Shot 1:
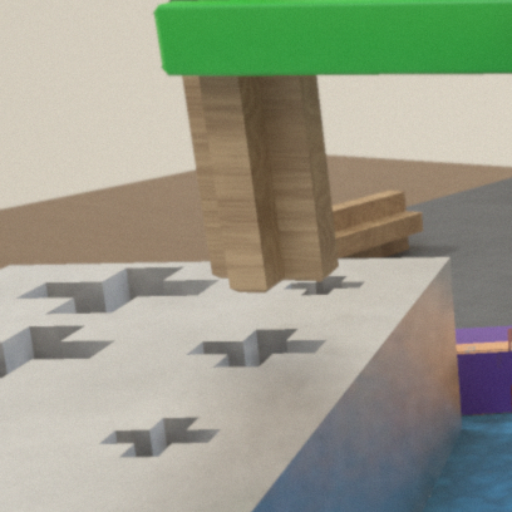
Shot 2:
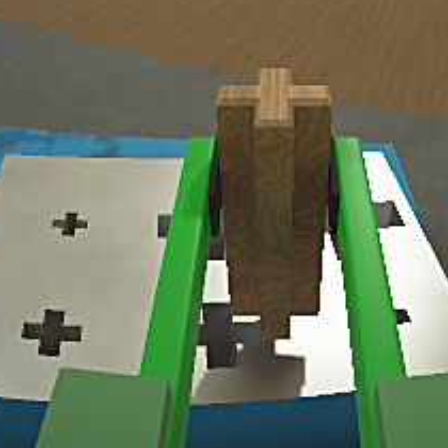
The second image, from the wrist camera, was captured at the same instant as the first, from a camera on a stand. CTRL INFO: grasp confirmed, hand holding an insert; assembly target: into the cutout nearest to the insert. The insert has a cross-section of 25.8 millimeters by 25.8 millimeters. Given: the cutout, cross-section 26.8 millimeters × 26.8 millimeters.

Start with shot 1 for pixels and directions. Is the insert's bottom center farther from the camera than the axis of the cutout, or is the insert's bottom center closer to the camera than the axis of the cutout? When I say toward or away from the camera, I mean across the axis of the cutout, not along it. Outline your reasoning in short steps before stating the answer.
Shot 1: bottom at [276, 275], cutout at [257, 347]
Shot 2: bottom at [274, 309], cutout at [219, 333]
Let g be the gap along the axis, d the offset away from shot 1's camera, and s the offset to the right in shot 1
s ≈ 5.5 mm
In shot 1 it looks 15.0 mm out along the axis: 0.96 g + 0.27 d = 15.0
In shot 2 it looks 16.3 mm across the axis (right is positive): 0.91 d + 0.41 s = 16.3
Solving: g = 11.3 mm, d = 15.4 mm
=> farther
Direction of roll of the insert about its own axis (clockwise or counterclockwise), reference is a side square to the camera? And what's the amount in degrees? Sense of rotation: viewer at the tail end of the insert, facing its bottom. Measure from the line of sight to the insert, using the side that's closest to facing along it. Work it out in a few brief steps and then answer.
Across its bottom, its midline runs from [227, 274] to [326, 277]
Square to the camera, that would run from [220, 282] to [331, 269]
So it's rolled about 28° clockwise
=> 28 deg clockwise
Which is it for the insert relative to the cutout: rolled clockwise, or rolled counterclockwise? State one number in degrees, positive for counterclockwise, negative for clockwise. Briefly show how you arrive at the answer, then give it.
Across its bottom, its midline runs from [227, 274] to [326, 277]
Matched to the cutout, that would run from [223, 276] to [329, 274]
So it's rolled about 9° clockwise
=> -9
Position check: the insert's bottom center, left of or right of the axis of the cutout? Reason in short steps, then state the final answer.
Bottom at [276, 275], cutout at [257, 347]
Gap along the axis ≈ 11.2 mm
Pushed straight in, it lands at [281, 325]
Its miss has a component of 26.6 px right
Scale that way ≈ 4.84 px/mm
Offset = 26.6 / 4.84 = 5.5 mm
=> right
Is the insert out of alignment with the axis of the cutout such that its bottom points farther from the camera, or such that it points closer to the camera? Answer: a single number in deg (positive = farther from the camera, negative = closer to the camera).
4
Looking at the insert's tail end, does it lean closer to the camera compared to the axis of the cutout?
yes
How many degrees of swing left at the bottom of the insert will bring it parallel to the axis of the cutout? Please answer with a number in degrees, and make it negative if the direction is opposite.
1
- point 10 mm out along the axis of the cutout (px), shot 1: [252, 300]
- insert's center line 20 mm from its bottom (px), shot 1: [264, 185]
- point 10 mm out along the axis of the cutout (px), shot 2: [219, 314]
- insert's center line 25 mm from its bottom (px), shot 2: [274, 252]
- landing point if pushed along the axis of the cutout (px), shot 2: [272, 331]
